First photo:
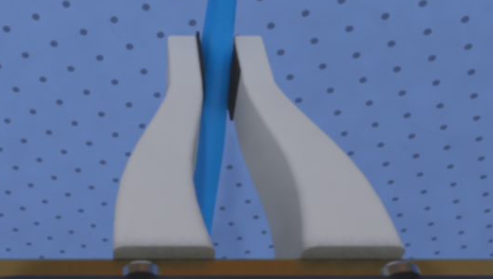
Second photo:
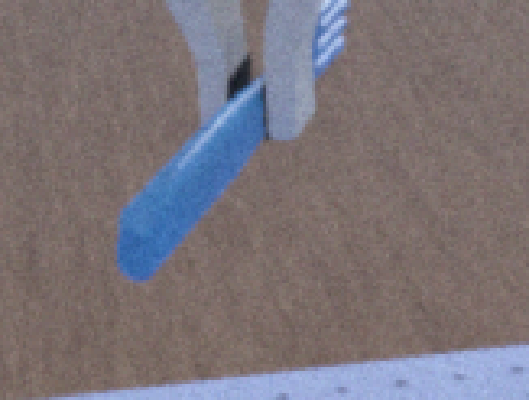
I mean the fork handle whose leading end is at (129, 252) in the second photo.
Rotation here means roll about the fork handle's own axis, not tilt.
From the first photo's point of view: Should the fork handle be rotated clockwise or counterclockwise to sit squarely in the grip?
clockwise

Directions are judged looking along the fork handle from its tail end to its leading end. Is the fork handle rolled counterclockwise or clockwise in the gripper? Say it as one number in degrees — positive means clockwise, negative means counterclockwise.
-7

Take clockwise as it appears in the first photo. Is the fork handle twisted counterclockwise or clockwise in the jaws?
counterclockwise

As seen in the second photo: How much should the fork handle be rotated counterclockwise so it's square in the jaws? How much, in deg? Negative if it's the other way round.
7

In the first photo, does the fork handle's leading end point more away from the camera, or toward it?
away
